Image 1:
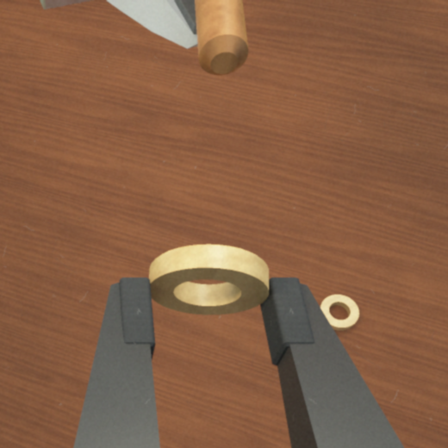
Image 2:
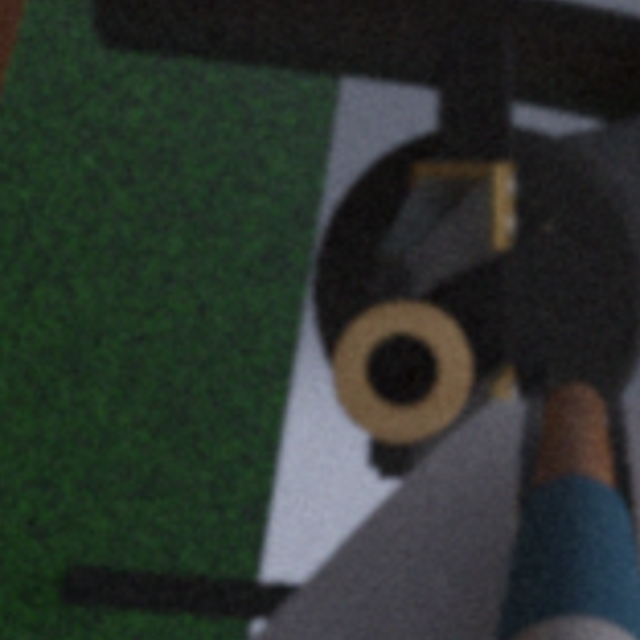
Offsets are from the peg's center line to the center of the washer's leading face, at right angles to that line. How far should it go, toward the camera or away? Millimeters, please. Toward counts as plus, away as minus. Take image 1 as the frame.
+26.0 mm

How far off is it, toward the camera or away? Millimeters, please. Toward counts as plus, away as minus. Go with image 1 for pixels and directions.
-26.0 mm

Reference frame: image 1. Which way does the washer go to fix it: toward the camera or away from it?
Toward the camera, 26.0 mm.

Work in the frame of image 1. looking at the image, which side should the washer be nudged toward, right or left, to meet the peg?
right

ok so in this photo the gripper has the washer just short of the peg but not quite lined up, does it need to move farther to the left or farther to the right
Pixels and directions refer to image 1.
farther to the right

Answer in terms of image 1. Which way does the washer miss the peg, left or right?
left

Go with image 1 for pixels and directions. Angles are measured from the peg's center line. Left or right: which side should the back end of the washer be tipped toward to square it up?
Right

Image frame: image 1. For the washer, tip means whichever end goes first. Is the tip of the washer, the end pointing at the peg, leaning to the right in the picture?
Yes

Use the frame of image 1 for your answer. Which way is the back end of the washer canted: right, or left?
It's canted left.

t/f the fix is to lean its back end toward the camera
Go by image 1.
true

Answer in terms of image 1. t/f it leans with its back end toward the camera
false
